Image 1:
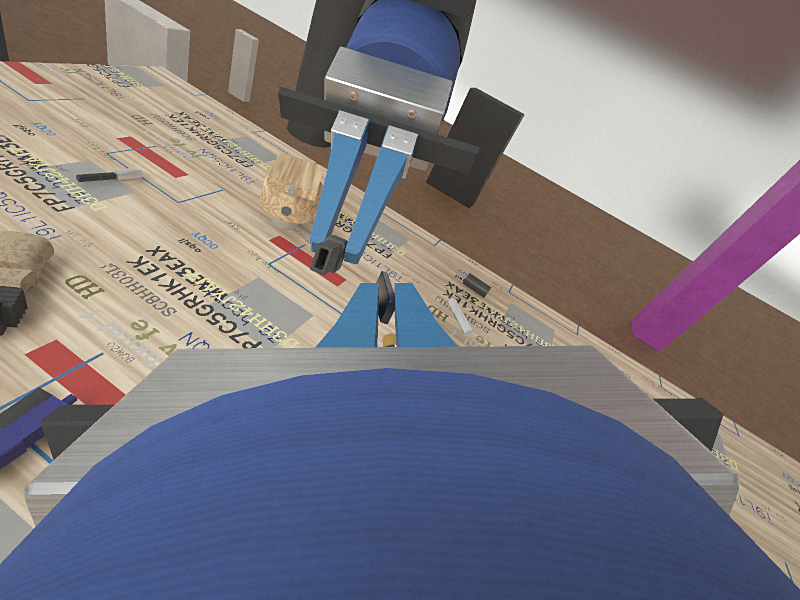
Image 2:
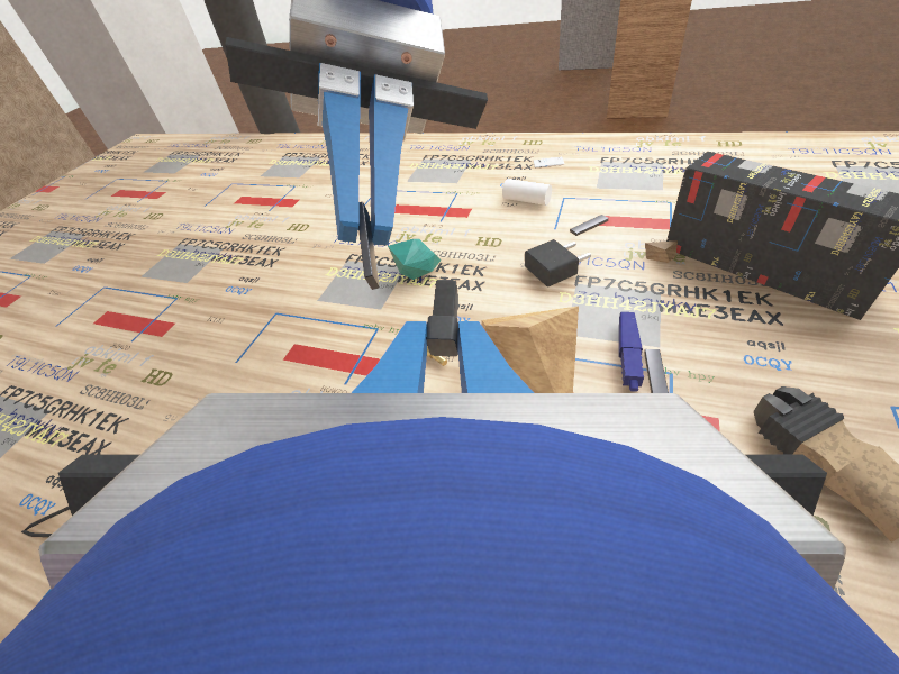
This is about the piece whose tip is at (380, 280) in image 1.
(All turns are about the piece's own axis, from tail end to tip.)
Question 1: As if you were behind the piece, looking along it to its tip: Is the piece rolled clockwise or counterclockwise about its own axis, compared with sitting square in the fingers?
Clockwise
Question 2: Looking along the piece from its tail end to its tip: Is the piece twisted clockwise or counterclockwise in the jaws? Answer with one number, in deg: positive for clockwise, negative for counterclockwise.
26
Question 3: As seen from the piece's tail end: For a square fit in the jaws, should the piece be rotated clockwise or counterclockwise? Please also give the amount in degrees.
26 deg counterclockwise
